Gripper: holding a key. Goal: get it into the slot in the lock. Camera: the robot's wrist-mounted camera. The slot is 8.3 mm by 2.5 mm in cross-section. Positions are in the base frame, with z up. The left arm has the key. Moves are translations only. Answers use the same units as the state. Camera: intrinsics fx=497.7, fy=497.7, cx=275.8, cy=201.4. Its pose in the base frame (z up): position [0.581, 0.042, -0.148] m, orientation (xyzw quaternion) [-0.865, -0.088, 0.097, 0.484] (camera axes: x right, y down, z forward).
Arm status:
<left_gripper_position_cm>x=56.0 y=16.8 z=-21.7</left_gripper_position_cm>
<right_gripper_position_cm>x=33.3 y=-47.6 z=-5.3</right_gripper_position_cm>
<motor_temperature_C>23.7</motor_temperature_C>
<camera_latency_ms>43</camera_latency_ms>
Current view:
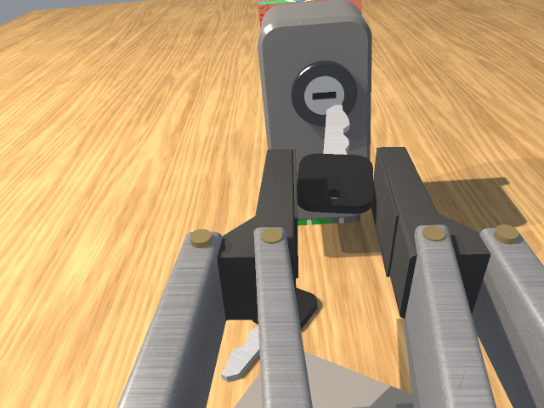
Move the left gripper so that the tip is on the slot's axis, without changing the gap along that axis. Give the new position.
x=55.6 y=16.7 z=-21.4
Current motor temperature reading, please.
23.7 C
